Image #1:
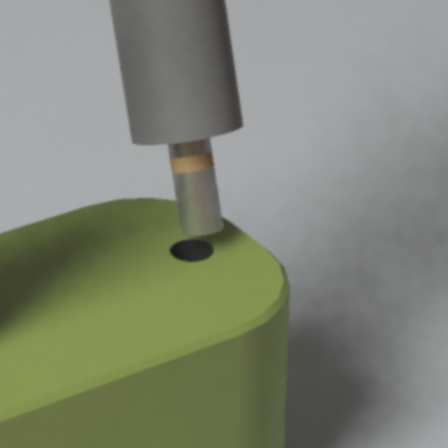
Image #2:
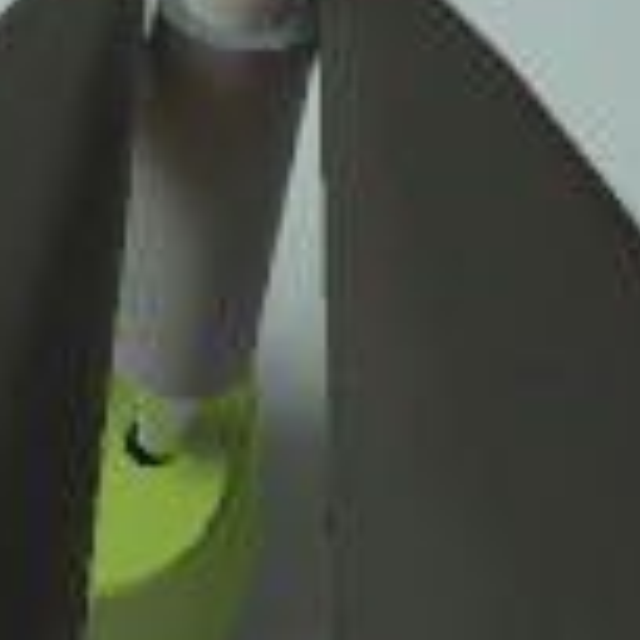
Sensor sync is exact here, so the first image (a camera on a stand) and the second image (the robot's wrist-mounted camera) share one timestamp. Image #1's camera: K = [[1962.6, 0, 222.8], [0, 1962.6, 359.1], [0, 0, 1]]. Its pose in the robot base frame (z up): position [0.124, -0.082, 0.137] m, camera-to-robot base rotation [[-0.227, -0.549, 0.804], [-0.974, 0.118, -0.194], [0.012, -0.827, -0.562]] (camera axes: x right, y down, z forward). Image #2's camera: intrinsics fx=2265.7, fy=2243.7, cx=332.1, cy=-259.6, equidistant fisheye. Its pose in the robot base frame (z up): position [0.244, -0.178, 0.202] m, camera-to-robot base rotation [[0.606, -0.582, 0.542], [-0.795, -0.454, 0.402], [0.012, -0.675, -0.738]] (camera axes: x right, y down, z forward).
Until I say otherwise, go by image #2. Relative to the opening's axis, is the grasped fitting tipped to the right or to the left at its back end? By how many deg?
11.6 degrees right
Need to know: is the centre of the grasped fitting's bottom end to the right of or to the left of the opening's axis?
right
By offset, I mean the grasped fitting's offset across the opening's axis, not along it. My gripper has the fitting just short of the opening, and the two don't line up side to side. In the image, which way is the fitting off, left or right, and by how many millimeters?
Right, 0.9 mm
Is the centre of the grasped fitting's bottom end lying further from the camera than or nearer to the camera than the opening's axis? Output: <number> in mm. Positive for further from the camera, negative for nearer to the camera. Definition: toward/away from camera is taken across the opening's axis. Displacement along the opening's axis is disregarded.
-0.8
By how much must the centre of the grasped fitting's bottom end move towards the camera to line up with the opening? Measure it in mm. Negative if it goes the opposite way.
-0.8
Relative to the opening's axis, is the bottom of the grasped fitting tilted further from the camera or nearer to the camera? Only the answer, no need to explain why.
nearer
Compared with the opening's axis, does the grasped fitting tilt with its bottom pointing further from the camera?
no
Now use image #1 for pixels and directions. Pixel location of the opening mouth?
[191, 250]
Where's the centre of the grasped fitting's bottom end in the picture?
[202, 231]
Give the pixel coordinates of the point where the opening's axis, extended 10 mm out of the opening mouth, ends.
[191, 167]
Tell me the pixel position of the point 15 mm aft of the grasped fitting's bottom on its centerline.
[181, 91]
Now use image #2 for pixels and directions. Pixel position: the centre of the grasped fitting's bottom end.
[163, 438]
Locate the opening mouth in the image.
[152, 442]
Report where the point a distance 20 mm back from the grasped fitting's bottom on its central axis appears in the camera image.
[194, 262]
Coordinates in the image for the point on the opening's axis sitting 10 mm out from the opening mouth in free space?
[145, 390]
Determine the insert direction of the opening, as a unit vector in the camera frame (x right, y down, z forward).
[-0.01, 0.68, 0.74]
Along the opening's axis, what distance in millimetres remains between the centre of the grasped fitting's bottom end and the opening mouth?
2.2 mm
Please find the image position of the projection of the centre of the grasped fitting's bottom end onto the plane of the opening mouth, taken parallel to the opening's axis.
[164, 449]
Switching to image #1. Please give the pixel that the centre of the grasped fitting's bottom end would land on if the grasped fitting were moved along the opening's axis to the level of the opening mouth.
[202, 248]
